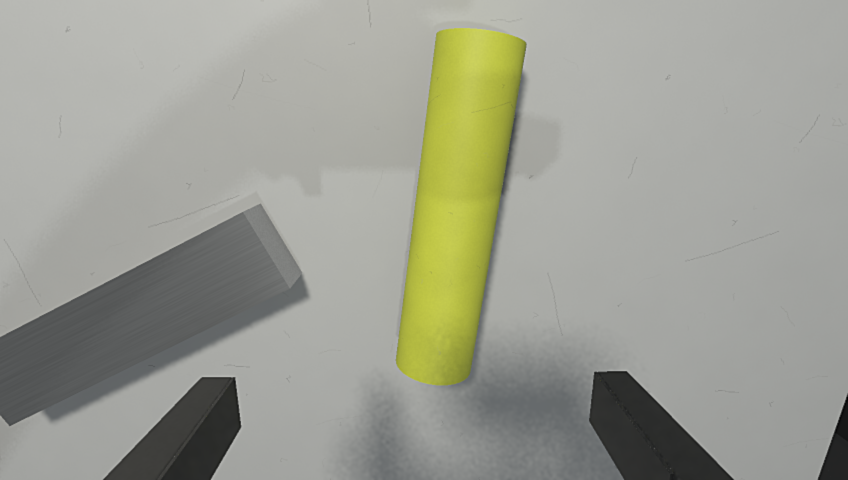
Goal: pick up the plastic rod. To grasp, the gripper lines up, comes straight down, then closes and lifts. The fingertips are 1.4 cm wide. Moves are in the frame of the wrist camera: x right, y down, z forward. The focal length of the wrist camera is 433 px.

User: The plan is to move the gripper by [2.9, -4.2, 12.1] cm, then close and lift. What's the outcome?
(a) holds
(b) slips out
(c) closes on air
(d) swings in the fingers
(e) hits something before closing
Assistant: a
